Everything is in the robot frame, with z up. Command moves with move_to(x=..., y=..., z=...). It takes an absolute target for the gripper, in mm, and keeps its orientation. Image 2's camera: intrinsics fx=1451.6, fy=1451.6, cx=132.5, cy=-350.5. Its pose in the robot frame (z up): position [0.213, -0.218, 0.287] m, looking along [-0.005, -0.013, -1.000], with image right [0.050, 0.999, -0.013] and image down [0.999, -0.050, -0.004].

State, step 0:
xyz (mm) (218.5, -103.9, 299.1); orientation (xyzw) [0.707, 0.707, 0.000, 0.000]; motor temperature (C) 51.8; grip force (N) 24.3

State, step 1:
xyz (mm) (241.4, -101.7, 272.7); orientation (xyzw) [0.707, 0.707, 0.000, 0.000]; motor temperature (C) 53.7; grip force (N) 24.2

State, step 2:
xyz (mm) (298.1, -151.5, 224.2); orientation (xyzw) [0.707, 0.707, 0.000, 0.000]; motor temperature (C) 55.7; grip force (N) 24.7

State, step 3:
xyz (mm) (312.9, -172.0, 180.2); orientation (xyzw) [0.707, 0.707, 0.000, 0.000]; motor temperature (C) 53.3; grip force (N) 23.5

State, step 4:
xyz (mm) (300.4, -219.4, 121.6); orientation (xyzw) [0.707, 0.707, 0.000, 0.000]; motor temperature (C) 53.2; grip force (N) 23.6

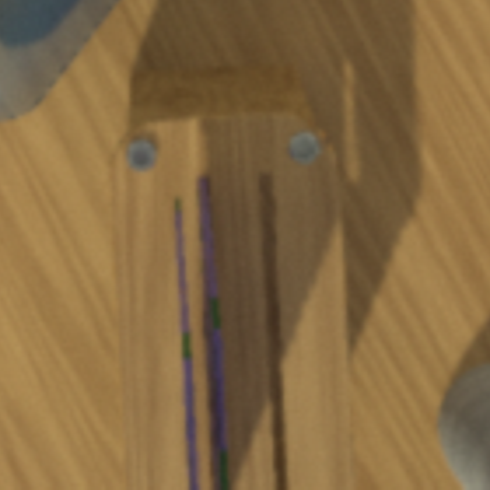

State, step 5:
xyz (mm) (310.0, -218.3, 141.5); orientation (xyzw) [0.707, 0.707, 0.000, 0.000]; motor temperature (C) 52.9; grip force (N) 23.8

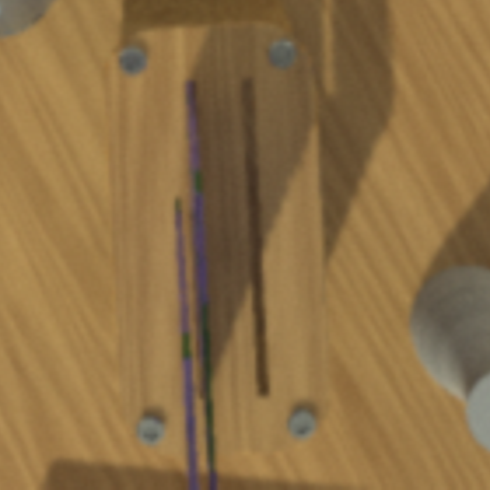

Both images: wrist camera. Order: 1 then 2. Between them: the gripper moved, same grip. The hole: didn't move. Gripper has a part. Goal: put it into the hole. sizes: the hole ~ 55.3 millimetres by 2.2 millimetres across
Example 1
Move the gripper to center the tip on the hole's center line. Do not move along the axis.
move_to(x=301.4, y=-205.1, z=141.5)

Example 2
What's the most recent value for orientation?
[0.707, 0.707, 0.000, 0.000]

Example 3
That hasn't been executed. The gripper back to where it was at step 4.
move_to(x=300.4, y=-219.4, z=121.6)
